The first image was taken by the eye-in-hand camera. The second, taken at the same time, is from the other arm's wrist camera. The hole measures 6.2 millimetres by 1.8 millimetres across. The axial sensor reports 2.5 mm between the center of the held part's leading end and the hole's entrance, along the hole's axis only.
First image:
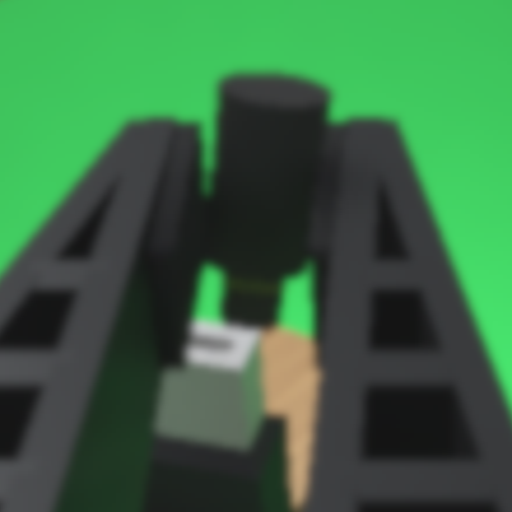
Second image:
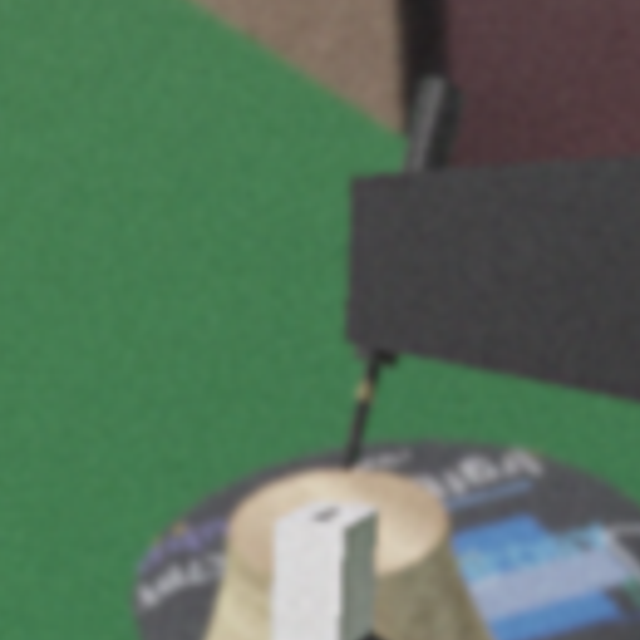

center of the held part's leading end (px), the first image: [248, 326]
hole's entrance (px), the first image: [200, 341]
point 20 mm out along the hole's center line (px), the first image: [182, 157]
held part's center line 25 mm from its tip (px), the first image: [270, 130]
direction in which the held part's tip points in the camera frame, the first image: [-0.13, 0.75, 0.65]
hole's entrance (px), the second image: [329, 514]
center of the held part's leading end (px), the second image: [346, 471]
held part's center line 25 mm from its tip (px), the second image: [428, 151]
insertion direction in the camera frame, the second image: [-0.06, 0.97, 0.22]
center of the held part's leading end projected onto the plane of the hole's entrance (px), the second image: [345, 504]
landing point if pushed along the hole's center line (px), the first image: [250, 348]
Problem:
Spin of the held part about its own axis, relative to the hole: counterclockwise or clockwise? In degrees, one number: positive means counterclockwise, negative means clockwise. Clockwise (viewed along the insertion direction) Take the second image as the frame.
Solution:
+13.1
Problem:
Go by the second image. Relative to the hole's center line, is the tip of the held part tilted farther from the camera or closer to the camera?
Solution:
closer
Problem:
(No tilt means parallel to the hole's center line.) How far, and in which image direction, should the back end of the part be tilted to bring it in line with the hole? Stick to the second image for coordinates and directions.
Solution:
11.9° to the left
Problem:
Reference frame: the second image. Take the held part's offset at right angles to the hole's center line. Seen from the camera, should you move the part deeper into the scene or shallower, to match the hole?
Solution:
Shallower
